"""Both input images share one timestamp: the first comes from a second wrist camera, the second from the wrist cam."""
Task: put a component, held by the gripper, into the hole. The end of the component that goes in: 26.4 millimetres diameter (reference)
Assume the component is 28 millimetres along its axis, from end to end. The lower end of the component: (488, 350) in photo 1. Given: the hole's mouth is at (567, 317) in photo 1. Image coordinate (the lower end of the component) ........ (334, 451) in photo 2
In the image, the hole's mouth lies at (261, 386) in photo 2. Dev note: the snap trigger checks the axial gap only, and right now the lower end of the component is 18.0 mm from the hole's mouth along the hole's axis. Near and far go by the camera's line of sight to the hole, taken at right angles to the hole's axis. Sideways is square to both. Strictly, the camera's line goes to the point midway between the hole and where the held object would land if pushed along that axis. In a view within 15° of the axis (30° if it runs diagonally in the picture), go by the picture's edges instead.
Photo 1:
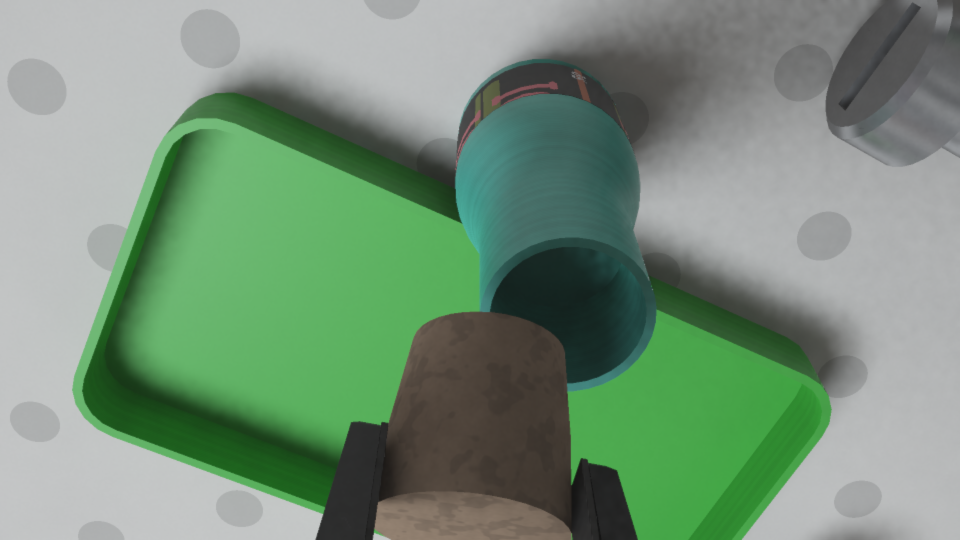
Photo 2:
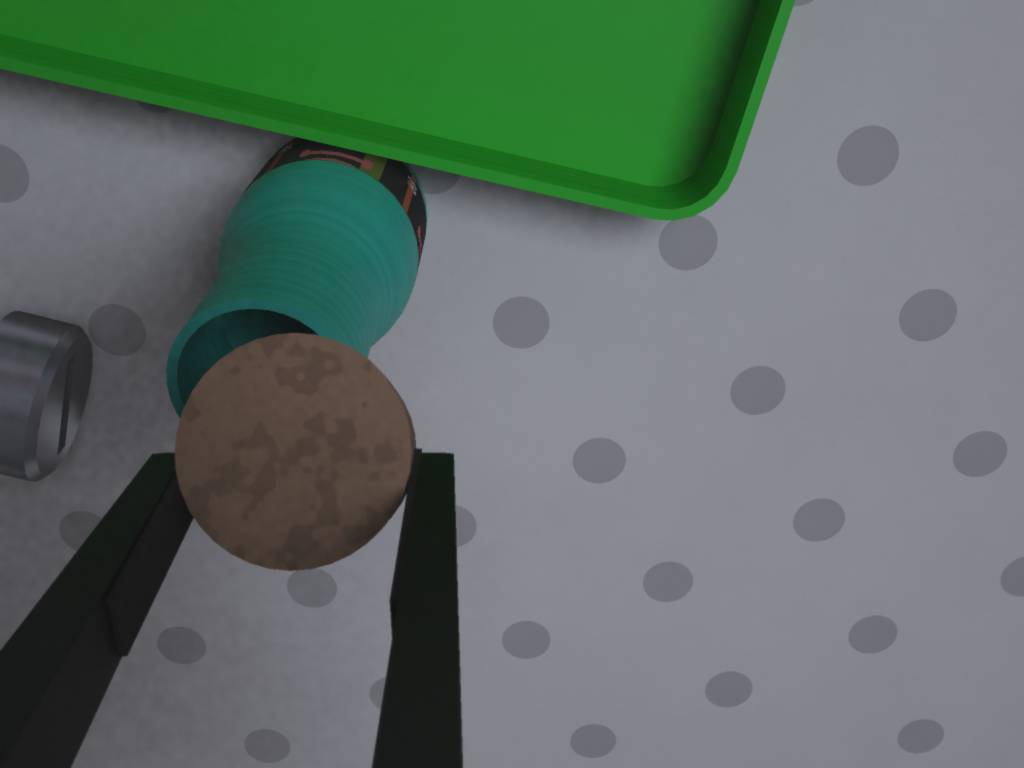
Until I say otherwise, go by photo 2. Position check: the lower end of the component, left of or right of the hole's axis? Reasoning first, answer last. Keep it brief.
Leading end at (334, 451), hole at (261, 386)
Gap along the axis ≈ 18.0 mm
Pushed straight in, it lands at (351, 393)
Its miss has a component of 87.1 px right
Scale that way ≈ 6.38 px/mm
Offset = 87.1 / 6.38 = 13.7 mm
Answer: Right

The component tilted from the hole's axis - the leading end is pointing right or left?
Right

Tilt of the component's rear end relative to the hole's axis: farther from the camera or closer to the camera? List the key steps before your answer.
Leading end at (334, 451)
20 mm back along its center line: (306, 451)
If it were straight, that would be at (311, 531)
The difference has a component of 61.9 px closer to the camera
At about 6.66 px/mm, that's 61.9 / 6.66 = 9.3 mm
Its rear end leans asin(9.3 / 20) = 28° that way, so its leading end points farther from the camera
Answer: Closer

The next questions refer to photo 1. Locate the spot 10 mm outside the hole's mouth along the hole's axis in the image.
(572, 348)

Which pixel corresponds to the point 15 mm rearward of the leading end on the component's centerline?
(478, 442)

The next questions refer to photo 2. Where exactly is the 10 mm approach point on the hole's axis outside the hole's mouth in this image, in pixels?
(247, 416)

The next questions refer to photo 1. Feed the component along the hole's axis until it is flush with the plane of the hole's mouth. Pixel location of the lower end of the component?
(487, 294)
